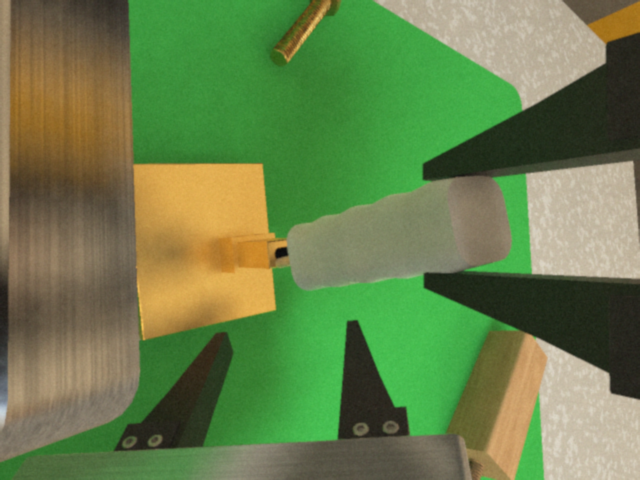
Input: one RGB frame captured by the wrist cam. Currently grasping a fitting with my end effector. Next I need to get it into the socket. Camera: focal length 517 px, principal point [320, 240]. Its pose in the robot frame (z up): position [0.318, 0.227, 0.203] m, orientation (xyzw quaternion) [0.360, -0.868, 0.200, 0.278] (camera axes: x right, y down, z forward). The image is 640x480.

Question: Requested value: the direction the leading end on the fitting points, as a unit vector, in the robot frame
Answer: [-0.04, -0.05, -1.00]
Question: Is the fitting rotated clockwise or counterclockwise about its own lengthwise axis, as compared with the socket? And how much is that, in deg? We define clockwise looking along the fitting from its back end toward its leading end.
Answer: 0°
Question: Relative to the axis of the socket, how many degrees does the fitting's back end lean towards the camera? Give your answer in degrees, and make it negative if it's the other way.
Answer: +5
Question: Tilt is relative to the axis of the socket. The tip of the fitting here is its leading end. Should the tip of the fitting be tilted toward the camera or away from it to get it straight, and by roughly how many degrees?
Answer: Toward the camera, 5°
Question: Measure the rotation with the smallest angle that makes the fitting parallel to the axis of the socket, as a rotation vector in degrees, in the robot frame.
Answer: [-2, -9, 0]
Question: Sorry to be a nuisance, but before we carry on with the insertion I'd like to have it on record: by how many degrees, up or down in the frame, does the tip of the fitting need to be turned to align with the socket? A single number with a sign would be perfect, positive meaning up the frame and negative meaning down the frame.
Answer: +7°
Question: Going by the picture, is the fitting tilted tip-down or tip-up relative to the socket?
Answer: tip-down
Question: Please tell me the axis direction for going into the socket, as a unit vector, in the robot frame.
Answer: [0.11, -0.08, -0.99]
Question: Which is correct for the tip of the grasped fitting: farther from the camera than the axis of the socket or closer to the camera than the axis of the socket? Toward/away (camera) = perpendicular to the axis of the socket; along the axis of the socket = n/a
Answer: closer
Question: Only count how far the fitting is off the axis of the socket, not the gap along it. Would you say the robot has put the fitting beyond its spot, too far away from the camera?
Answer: No
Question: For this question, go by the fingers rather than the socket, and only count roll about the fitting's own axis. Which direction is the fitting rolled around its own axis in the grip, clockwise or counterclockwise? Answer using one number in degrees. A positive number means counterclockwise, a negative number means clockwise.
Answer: +6
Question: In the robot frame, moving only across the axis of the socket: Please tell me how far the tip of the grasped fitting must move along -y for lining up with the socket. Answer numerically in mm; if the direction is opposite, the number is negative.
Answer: +3.8
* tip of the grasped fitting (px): [285, 262]
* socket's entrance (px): [286, 252]
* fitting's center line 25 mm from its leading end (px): [326, 253]
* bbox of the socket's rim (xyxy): [274, 245, 298, 259]
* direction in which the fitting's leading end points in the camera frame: [-0.58, 0.15, 0.80]
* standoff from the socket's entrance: 2.3 mm
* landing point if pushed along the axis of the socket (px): [282, 262]
